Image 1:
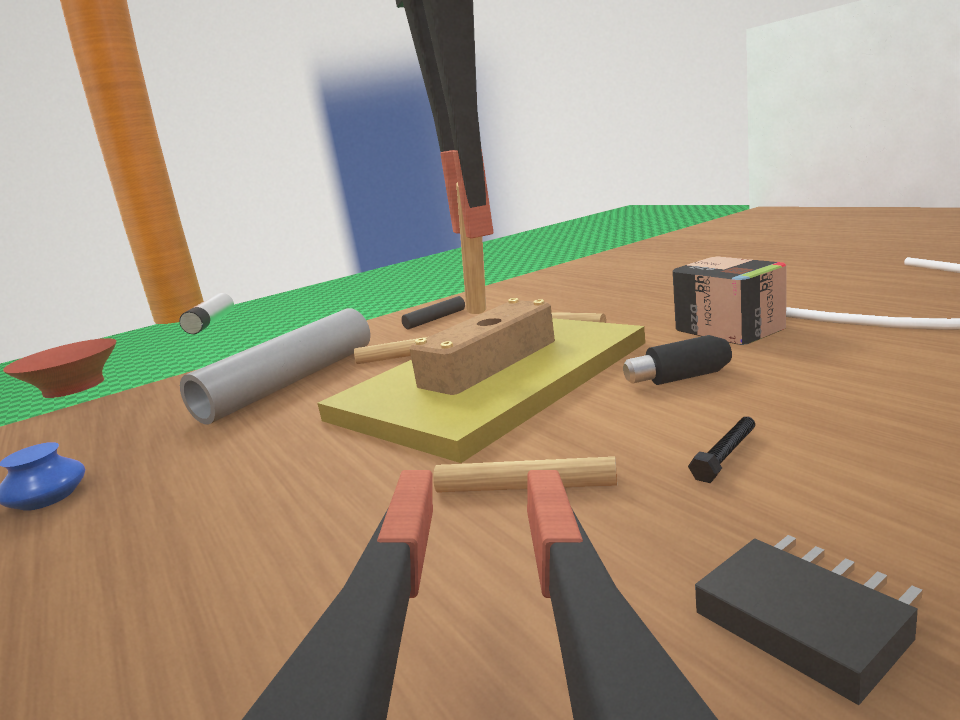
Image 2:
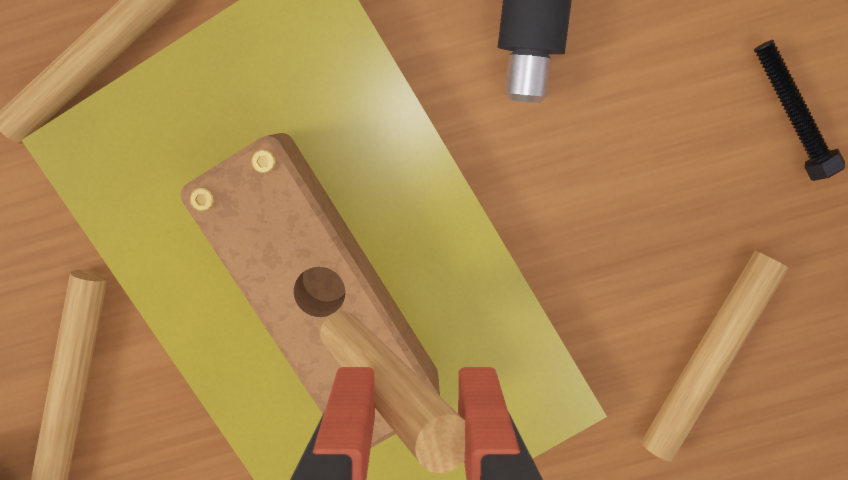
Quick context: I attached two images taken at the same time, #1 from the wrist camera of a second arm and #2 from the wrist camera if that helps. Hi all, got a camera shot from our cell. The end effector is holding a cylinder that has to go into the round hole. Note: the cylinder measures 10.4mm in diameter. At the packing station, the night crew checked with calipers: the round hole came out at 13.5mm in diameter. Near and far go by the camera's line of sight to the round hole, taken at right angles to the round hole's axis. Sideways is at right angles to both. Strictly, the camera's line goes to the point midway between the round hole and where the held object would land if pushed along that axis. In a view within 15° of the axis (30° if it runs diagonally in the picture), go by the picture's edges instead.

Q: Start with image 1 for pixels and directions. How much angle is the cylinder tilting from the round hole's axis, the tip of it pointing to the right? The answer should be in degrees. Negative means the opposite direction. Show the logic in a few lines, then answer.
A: Tip at (476, 308)
30 mm back along its center line: (472, 256)
If it were straight, that would be at (467, 250)
The difference has a component of 4.7 px to the right
At about 2.04 px/mm, that's 4.7 / 2.04 = 2.3 mm
Its back end leans asin(2.3 / 30) = 4° that way, so its tip points to the left
Answer: -4
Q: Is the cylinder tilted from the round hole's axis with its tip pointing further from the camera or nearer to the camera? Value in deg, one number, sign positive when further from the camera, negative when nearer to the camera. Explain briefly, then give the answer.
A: If it were straight, the cylinder would be seen about 76° from end-on
It's seen about 56° from end-on
Its back end leans 76 - 56 = 20° nearer to the camera, so its tip points further from the camera
Answer: +20
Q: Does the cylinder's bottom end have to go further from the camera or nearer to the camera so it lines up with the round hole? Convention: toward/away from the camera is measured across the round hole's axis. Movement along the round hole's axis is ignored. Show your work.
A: Image 1: tip at (476, 308), round hole at (489, 322)
Image 2: tip at (340, 331), round hole at (319, 292)
Let g be the gap along the axis, d the offset away from image 1's camera, and s the offset to the right in image 1
s ≈ -5.6 mm
In image 1 it looks 7.9 mm out along the axis: 0.96 g + 0.27 d = 7.9
In image 2 it looks 9.2 mm across the axis (right is positive): -0.97 d - 0.22 s = 9.2
Solving: g = 10.5 mm, d = -8.2 mm
Answer: further
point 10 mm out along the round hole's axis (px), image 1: (486, 303)
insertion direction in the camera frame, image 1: [0.15, 0.94, 0.32]
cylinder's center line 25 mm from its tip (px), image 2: (370, 363)
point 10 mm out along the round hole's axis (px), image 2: (314, 301)
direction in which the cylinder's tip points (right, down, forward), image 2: [-0.35, -0.17, 0.92]
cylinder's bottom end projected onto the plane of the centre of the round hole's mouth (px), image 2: (344, 320)
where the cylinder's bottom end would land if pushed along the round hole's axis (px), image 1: (479, 327)
